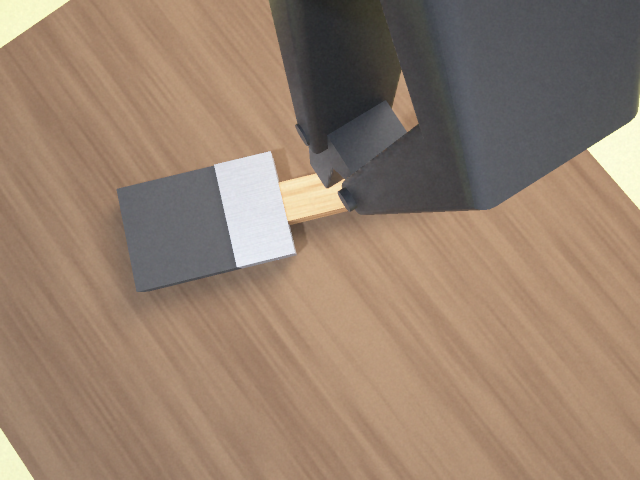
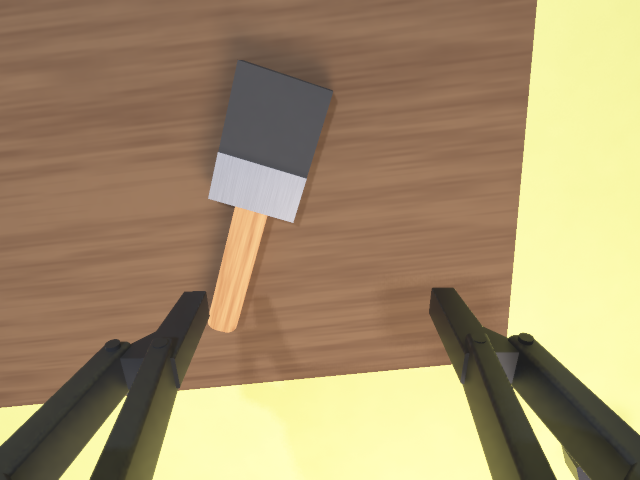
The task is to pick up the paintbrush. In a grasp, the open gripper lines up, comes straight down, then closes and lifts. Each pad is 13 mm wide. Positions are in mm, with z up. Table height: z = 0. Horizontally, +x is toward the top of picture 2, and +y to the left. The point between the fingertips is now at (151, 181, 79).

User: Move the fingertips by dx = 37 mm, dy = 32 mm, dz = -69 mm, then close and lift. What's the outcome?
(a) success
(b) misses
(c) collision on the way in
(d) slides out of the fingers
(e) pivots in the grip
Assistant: a

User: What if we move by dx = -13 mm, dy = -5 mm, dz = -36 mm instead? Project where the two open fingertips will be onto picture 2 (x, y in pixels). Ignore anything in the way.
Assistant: (238, 287) and (419, 285)

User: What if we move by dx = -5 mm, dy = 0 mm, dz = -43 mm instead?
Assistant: (229, 265) and (407, 263)

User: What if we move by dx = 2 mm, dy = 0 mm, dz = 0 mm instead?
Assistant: (207, 299) and (430, 296)

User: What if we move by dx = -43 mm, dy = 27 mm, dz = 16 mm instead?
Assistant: (145, 413) and (364, 410)
